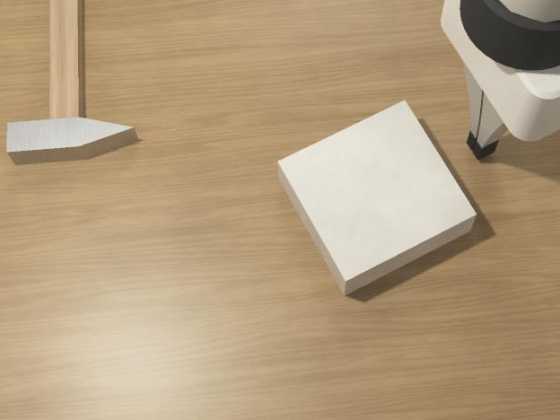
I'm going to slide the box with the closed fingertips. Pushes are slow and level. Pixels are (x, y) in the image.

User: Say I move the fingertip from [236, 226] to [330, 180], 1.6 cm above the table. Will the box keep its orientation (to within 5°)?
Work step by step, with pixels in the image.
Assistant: In the image, it goes mostly right.
The center of mass is at [375, 196].
The push's line passes above the center of mass.
Pushing right, above the center of mass, turns it clockwise.
Answer: No.
